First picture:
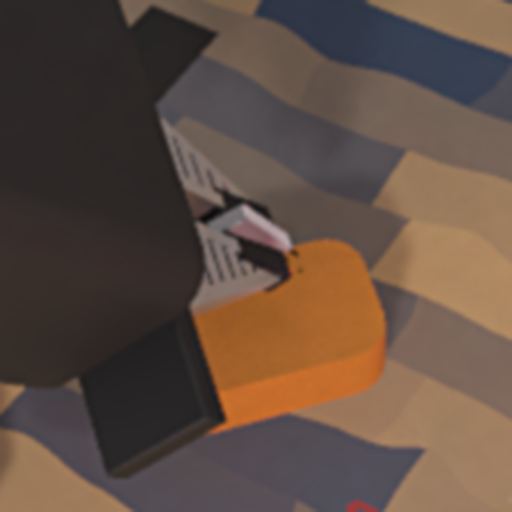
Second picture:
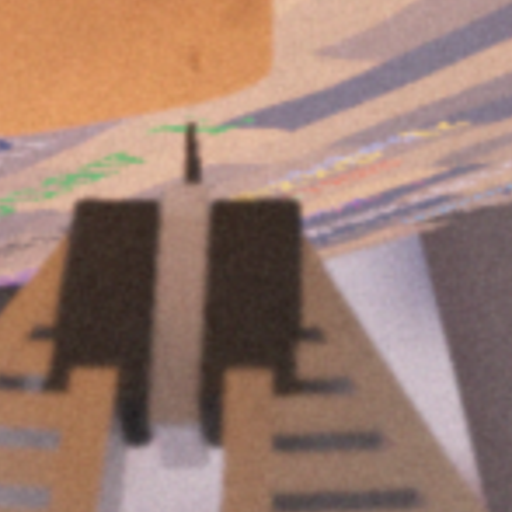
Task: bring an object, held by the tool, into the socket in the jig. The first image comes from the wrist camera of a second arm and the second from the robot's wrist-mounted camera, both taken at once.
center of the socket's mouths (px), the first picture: [289, 272]
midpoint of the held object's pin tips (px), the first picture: [286, 259]
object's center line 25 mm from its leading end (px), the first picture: [235, 226]
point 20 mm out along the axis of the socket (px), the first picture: [284, 217]
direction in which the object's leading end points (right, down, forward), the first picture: [0.28, 0.23, 0.93]
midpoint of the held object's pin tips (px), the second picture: [194, 142]
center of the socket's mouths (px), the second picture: [198, 61]
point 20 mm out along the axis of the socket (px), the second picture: [243, 280]
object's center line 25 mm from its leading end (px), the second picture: [181, 402]
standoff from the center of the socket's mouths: 7.3 mm
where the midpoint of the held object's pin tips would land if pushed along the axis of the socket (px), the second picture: [178, 62]
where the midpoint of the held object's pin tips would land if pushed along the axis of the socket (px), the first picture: [288, 278]
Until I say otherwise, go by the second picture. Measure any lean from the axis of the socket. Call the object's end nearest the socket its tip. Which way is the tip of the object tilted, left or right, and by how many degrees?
Right, 11.0 degrees
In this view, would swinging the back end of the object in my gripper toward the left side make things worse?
Yes
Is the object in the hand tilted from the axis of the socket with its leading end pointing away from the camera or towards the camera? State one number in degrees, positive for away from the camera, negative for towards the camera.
25.6
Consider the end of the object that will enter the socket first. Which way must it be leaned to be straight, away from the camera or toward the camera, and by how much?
Toward the camera, 25.6°
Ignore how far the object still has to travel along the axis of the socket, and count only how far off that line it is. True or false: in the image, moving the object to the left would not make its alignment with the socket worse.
False
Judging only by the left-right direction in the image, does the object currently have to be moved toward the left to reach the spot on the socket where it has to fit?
No
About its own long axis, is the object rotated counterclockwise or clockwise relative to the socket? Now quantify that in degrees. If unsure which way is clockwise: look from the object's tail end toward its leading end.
clockwise, 0.3°
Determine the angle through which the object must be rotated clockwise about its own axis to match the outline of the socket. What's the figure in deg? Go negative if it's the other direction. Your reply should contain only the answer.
-0.3
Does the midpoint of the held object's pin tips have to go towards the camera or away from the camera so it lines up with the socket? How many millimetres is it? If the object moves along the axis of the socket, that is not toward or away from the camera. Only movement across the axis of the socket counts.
away, 0.7 mm
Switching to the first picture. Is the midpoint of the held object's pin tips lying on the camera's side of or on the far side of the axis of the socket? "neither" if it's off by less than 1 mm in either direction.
camera's side
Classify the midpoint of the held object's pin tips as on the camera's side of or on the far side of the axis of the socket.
camera's side
